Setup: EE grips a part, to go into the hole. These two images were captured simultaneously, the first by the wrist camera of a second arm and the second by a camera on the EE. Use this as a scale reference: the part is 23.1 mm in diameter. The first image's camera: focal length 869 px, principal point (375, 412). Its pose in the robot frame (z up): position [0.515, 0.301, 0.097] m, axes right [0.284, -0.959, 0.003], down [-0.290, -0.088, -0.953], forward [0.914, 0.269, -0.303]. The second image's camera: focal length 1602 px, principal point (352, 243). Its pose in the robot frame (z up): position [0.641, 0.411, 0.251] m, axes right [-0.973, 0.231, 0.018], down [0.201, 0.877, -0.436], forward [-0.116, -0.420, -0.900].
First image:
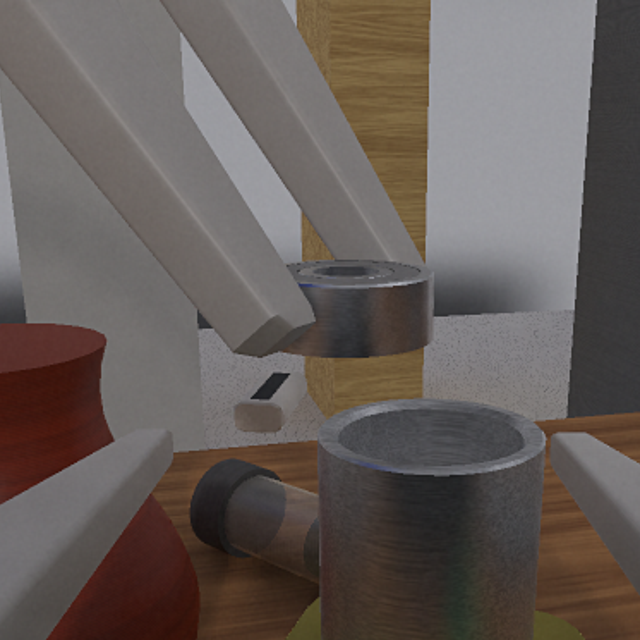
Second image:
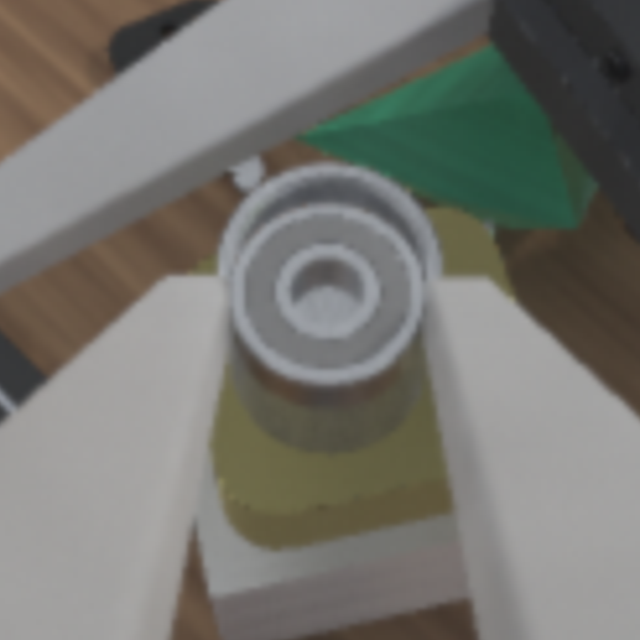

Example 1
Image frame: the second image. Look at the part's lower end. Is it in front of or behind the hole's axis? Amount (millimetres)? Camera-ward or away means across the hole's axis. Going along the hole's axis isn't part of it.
13 mm in front
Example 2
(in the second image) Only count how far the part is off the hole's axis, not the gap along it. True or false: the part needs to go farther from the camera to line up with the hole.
True
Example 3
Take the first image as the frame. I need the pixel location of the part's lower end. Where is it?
(346, 337)
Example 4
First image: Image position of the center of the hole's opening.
(431, 430)
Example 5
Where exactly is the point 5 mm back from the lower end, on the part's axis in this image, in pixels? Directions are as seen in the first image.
(346, 299)
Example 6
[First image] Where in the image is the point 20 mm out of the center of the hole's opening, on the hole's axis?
(434, 276)
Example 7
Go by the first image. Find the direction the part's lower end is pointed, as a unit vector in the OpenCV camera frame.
[0.00, 0.95, 0.30]
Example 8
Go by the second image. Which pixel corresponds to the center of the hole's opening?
(329, 261)
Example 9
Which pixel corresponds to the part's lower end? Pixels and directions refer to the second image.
(327, 320)
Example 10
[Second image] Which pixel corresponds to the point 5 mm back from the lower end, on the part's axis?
(327, 303)
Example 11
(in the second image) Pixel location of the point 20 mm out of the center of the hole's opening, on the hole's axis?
(330, 190)
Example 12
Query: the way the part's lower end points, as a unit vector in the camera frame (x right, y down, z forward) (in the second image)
[-0.02, 0.44, 0.90]
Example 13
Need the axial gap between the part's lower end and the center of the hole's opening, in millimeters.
11
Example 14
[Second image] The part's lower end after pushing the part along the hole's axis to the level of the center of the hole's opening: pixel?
(326, 353)
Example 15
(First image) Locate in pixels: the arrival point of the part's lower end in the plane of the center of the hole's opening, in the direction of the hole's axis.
(346, 414)
